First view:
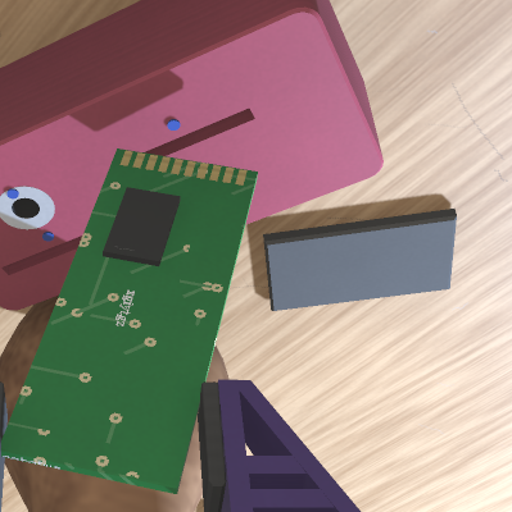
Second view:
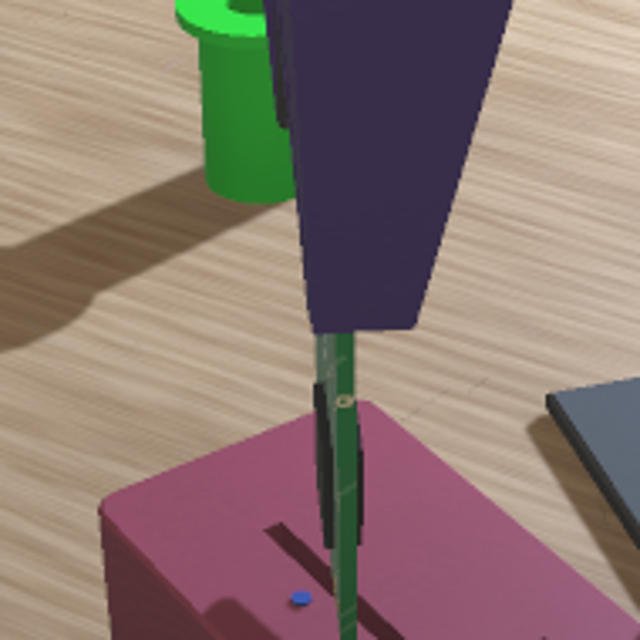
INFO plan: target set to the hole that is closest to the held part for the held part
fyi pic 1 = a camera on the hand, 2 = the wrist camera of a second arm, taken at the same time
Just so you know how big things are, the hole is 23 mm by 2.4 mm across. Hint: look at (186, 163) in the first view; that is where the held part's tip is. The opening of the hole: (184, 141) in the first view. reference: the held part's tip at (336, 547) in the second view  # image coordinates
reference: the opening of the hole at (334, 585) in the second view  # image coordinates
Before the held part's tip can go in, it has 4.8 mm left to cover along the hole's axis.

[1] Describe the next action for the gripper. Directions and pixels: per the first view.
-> Tilt the held part's rear end 14.1 degrees to the right and 3.6 degrees away from the viewer, pivoting on its tip. Turn it 28.8 degrees anticlockwise, as seen from its rear end. Then guide it straight in.

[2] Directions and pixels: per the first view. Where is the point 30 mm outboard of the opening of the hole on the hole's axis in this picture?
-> (194, 280)

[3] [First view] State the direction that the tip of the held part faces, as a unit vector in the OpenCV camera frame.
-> [0.25, -0.74, 0.62]

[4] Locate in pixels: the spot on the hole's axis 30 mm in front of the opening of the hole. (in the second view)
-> (333, 336)

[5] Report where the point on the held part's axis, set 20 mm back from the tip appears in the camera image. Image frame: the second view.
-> (334, 419)

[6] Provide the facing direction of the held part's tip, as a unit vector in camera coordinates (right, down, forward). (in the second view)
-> [0.01, 0.59, 0.81]

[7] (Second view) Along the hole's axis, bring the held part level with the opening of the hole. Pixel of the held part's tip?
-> (337, 584)

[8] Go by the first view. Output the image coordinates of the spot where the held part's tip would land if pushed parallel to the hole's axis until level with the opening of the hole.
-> (185, 143)

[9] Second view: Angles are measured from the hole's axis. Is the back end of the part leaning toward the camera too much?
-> Yes

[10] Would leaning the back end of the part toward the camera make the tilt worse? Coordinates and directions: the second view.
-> Yes
